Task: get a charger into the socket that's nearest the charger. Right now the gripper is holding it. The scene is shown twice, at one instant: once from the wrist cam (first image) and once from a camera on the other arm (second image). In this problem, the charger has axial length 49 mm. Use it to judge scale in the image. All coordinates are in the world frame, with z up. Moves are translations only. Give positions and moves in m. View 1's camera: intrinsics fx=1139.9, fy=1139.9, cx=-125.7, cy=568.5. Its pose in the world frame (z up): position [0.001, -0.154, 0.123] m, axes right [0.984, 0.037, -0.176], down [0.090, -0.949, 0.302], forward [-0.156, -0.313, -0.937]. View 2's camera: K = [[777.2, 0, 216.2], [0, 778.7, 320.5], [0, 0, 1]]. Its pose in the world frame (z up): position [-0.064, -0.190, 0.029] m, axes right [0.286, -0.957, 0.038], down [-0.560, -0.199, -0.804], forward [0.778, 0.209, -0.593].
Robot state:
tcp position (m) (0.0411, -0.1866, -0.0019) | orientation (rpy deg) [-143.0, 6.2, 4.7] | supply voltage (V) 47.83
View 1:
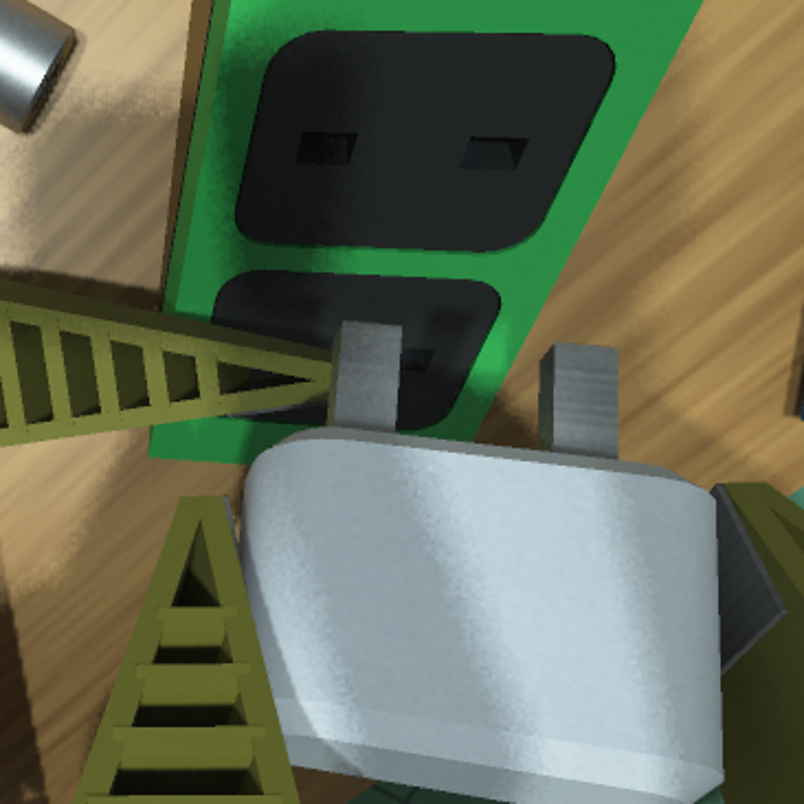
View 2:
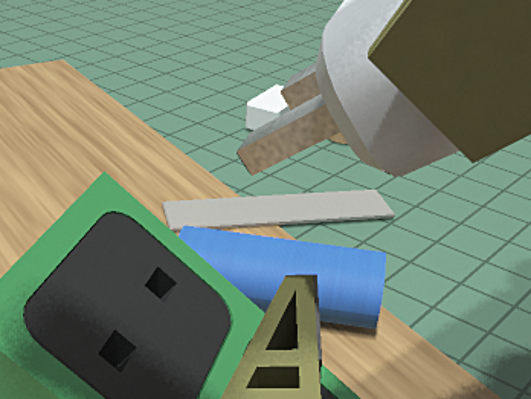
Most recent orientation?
[-143.0, 6.2, 4.7]
